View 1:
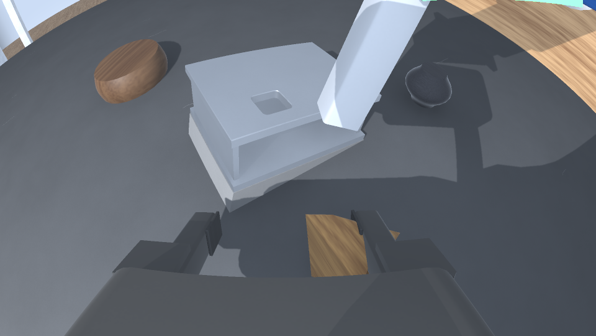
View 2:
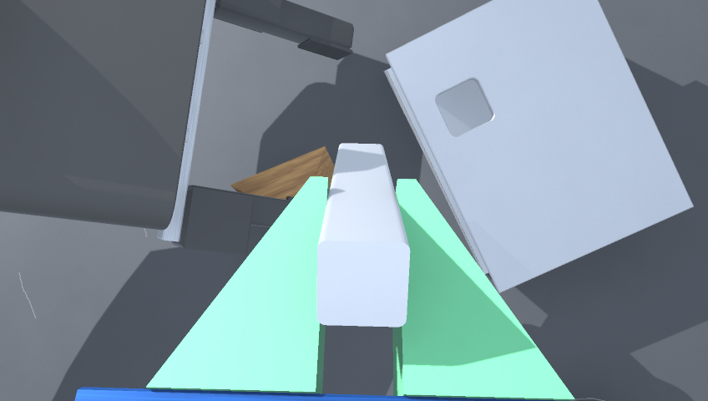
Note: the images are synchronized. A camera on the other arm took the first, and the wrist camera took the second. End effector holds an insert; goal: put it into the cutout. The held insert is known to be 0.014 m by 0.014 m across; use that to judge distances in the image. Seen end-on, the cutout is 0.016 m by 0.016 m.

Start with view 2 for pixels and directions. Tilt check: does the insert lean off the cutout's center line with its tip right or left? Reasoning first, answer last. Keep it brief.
Tip at x=360, y=165
50 mm back along its center line: x=361, y=209
If it were straight, that would be at x=346, y=167
The difference has a component of 14.6 px right
At about 4.41 px/mm, that's 14.6 / 4.41 = 3.3 mm
Its tail end leans asin(3.3 / 50) = 4° that way, so its tip points left
Answer: Left

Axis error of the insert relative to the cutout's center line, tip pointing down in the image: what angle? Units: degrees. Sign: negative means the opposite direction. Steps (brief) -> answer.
Tip at x=360, y=165
50 mm back along its center line: x=361, y=209
If it were straight, that would be at x=346, y=167
The difference has a component of 42.8 px down in the image
At about 4.42 px/mm, that's 42.8 / 4.42 = 9.7 mm
Its tail end leans asin(9.7 / 50) = 11° that way, so its tip points up in the image
Answer: -11

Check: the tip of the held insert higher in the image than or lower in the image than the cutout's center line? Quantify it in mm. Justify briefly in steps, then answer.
Tip at x=360, y=165, cutout at x=464, y=107
Gap along the axis ≈ 20.6 mm
Pushed straight in, it lands at x=364, y=165
Its miss has a component of 57.6 px down in the image
Scale that way ≈ 2.87 px/mm
Offset = 57.6 / 2.87 = 20.1 mm
Answer: 20.1 mm lower

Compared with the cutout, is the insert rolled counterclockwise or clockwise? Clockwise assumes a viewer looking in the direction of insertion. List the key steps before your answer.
Across its tip, its midline runs from x=338, y=165 to x=382, y=166
Matched to the cutout, that would run from x=340, y=175 to x=380, y=155
So it's rolled about 28° clockwise
Answer: Clockwise
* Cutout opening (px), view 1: x=271, y=101
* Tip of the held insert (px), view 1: x=337, y=115
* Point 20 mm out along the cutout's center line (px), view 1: x=275, y=66
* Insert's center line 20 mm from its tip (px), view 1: x=361, y=69
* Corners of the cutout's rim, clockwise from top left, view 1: x=249, y=96, x=277, y=89, x=293, y=106, x=265, y=115
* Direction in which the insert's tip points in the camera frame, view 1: [-0.33, 0.68, 0.66]
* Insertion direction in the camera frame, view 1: [-0.15, 0.64, 0.75]
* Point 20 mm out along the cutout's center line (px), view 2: x=472, y=100
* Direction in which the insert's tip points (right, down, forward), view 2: [0.02, -0.26, 0.97]
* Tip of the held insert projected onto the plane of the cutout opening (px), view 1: x=325, y=153

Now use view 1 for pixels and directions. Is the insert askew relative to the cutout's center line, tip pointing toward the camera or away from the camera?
Toward

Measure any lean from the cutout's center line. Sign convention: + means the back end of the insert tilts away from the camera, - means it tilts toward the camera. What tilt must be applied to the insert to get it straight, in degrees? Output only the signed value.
-7

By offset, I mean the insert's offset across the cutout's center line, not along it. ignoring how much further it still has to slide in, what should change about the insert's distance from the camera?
make it farther

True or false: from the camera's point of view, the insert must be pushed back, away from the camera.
True
